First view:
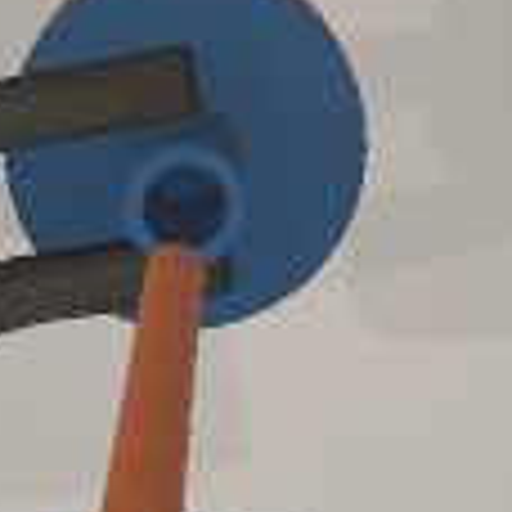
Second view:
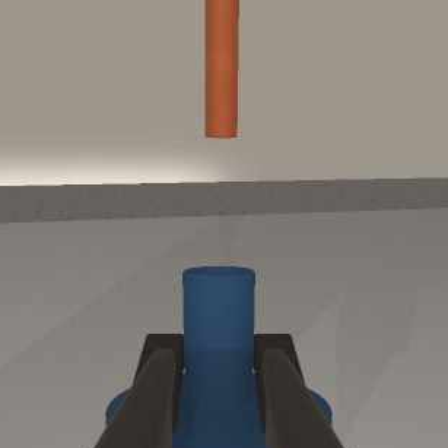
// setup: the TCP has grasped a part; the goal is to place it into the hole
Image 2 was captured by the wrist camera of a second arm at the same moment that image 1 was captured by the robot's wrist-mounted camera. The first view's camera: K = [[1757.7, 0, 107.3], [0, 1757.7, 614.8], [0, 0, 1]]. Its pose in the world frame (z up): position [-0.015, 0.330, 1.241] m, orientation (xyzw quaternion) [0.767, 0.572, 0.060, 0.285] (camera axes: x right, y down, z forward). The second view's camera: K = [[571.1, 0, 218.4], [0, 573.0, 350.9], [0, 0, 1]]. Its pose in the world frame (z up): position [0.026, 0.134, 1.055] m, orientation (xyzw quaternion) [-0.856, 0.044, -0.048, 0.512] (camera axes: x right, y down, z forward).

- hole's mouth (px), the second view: (218, 270)
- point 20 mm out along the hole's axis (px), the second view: (218, 182)
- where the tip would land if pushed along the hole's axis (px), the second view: (221, 271)
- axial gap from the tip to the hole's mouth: 29.5 mm
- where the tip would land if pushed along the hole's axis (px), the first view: (176, 213)
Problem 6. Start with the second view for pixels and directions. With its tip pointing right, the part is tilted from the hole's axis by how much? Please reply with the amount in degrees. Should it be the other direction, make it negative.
0
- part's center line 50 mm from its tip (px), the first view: (155, 416)
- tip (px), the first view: (175, 271)
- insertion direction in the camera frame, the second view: [0.00, 0.96, 0.28]
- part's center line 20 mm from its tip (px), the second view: (221, 35)
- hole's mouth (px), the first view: (185, 208)
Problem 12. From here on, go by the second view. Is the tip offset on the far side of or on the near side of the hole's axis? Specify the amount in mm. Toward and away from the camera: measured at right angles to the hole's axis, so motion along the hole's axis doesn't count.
near side, 1.4 mm
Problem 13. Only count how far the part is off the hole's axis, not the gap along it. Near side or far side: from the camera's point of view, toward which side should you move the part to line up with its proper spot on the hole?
Far side
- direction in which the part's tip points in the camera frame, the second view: [0.00, 0.95, 0.31]
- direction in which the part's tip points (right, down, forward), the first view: [0.07, -0.46, 0.89]
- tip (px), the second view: (221, 137)
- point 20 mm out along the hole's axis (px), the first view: (185, 245)
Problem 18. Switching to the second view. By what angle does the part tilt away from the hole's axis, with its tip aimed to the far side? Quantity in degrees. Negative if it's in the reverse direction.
2
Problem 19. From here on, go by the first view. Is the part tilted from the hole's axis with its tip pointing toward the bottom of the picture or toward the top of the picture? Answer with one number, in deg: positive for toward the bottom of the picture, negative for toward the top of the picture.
-1
